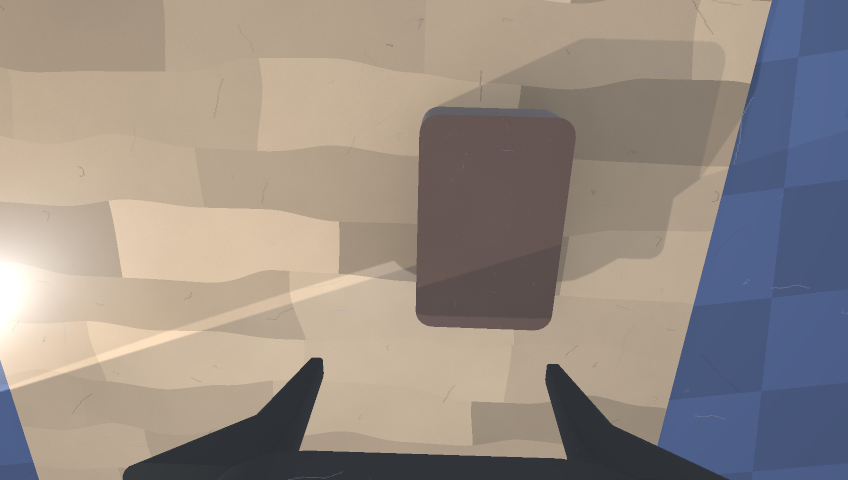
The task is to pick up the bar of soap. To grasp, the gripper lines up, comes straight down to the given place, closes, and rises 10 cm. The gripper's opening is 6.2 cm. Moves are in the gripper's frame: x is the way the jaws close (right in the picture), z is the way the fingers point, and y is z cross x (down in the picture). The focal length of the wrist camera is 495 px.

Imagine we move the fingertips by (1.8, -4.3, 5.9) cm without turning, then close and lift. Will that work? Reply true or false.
true

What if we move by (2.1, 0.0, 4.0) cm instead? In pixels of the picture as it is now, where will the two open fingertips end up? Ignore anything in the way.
(405, 301) and (582, 305)

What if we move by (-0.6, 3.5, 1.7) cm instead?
(323, 424) and (507, 430)

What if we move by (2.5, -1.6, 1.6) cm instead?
(414, 289) and (624, 294)

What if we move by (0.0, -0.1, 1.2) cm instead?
(331, 339) and (538, 344)

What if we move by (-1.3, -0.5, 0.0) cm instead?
(277, 351) and (501, 357)

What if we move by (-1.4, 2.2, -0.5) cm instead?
(275, 440) and (492, 447)

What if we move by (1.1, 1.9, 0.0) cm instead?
(364, 421) and (577, 428)
